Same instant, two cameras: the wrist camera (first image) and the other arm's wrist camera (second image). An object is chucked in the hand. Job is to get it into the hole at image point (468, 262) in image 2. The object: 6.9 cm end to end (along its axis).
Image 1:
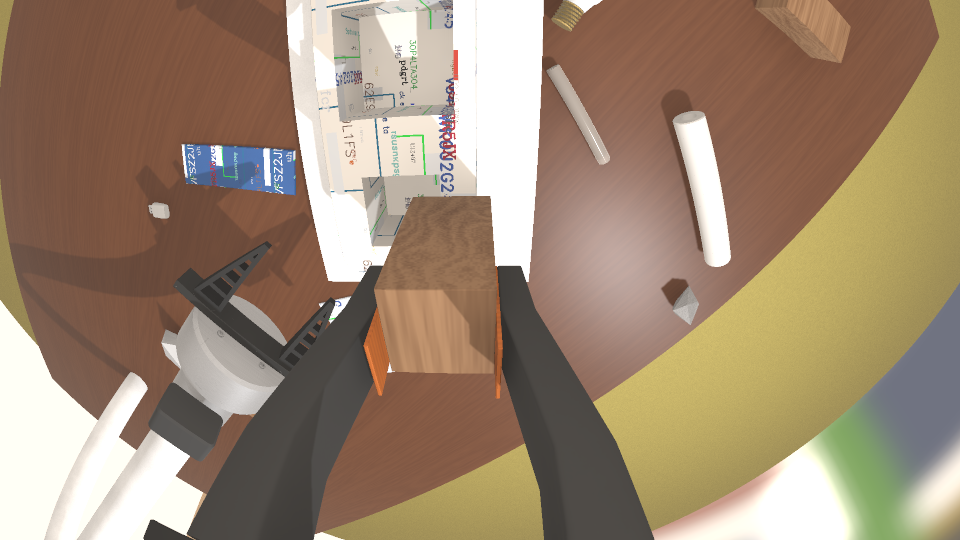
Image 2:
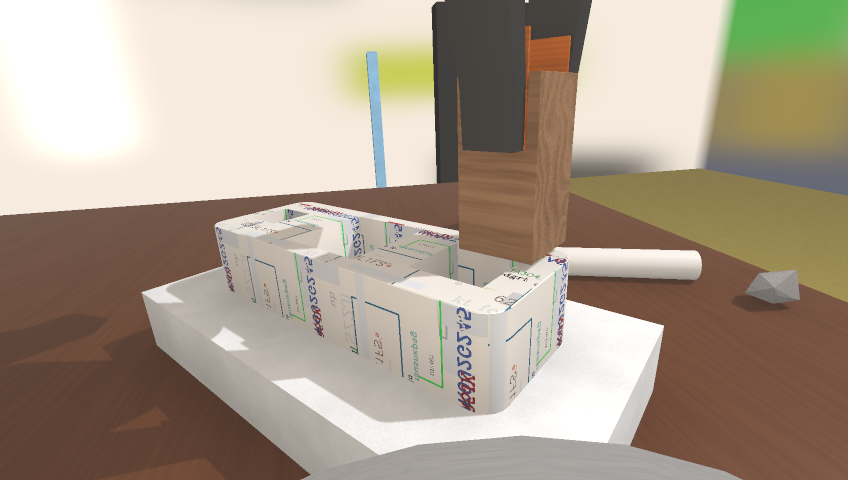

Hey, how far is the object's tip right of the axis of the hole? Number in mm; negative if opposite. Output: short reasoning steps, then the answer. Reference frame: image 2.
Tip at (512, 244), hole at (468, 262)
Gap along the axis ≈ 2.5 mm
Pushed straight in, it lands at (512, 250)
Its miss has a component of 44.3 px right
Scale that way ≈ 2.36 px/mm
Offset = 44.3 / 2.36 = 18.8 mm
Final answer: 18.8

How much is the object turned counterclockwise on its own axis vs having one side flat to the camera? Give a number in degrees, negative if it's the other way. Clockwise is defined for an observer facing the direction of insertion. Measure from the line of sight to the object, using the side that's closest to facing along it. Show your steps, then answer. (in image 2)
Across its tip, its midline runs from (479, 238) to (549, 252)
Square to the camera, that would run from (474, 243) to (552, 246)
So it's rolled about 27° clockwise
Final answer: -27

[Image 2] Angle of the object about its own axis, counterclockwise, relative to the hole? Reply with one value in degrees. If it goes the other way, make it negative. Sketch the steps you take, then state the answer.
Across its tip, its midline runs from (479, 238) to (549, 252)
Matched to the hole, that would run from (479, 238) to (549, 252)
So it's rolled about 0°
Final answer: 0

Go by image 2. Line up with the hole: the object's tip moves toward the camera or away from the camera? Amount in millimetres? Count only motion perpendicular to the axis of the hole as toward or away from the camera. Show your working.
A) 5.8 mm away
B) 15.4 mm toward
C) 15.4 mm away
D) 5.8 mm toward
Image 2: tip at (512, 244), hole at (468, 262)
Image 1: tip at (452, 230), hole at (403, 212)
Let g be the gap along the axis, d the offset away from image 2's camera, and s the offset to the right in image 2
s ≈ 18.7 mm
In image 2 it looks 7.6 mm out along the axis: 0.93 g + 0.37 d - 0.02 s = 7.6
In image 1 it looks -1.8 mm out along the axis: 0.44 g - 0.76 d + 0.47 s = -1.8
Solving: g = 2.5 mm, d = 15.4 mm
Final answer: B
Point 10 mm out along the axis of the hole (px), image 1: (398, 221)
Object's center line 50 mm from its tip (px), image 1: (443, 297)
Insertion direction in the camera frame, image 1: [0.00, -0.54, 0.84]
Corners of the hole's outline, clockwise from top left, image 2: (408, 266), (457, 242), (526, 257), (482, 287)
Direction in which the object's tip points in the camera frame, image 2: [0.03, 0.94, 0.33]
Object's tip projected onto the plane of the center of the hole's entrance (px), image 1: (453, 228)
